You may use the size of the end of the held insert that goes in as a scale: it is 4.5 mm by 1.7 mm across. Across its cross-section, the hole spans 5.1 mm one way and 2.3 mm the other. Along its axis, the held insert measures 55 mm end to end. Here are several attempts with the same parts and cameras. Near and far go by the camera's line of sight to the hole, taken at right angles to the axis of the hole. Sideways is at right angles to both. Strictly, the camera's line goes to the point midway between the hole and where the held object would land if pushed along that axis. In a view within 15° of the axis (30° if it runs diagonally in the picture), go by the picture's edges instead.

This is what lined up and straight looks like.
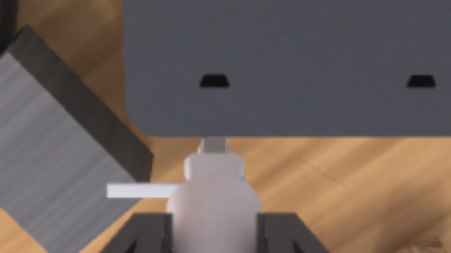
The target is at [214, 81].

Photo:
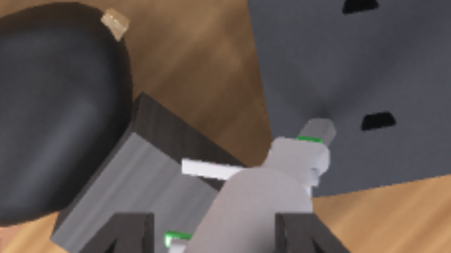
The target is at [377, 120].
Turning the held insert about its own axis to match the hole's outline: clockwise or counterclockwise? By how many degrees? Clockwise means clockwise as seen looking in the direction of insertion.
11° counterclockwise
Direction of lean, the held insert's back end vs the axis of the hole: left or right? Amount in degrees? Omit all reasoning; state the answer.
21° left
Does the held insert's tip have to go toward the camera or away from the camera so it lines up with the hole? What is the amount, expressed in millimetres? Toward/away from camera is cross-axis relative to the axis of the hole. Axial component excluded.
2.7 mm away

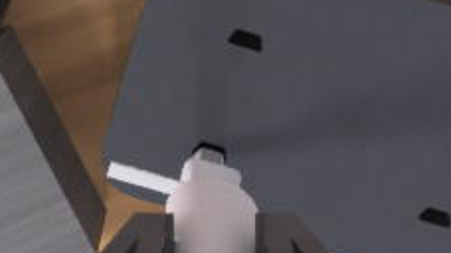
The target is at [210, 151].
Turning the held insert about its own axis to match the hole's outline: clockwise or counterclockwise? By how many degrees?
0°
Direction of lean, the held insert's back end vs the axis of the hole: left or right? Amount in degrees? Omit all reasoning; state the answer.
0°
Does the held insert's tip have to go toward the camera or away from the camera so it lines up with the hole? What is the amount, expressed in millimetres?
0.0 mm

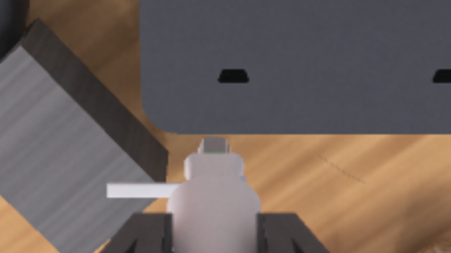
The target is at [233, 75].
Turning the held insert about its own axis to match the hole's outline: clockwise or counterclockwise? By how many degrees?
0°
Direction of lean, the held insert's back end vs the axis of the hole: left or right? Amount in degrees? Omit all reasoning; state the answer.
0°
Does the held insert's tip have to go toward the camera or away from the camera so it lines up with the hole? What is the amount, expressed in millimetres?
2.5 mm toward

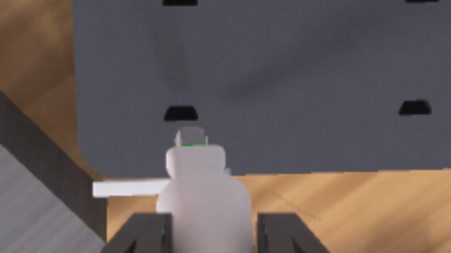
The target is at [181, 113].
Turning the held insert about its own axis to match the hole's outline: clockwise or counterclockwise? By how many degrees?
1° clockwise
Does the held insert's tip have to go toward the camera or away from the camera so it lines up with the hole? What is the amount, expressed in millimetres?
1.2 mm toward
